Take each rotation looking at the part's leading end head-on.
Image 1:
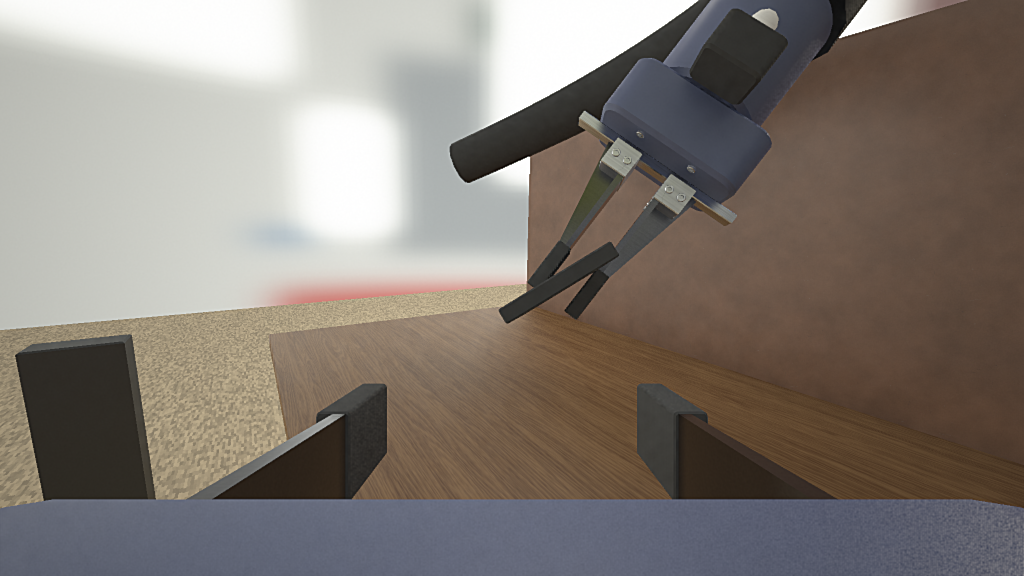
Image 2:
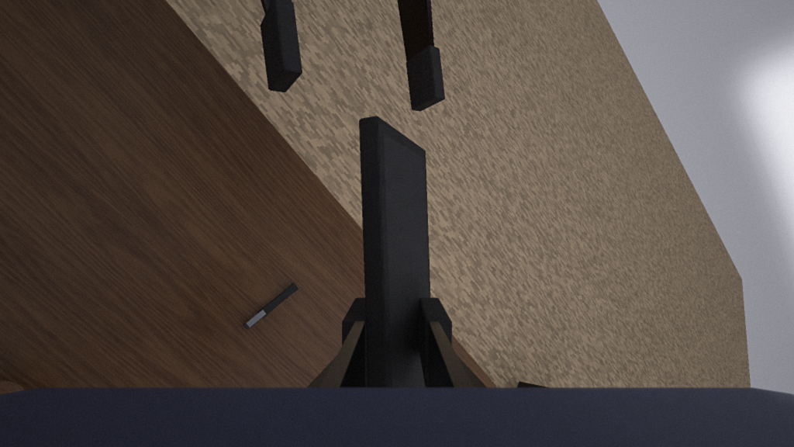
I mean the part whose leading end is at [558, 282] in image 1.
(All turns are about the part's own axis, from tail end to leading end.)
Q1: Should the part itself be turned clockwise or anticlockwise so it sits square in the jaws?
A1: Anticlockwise
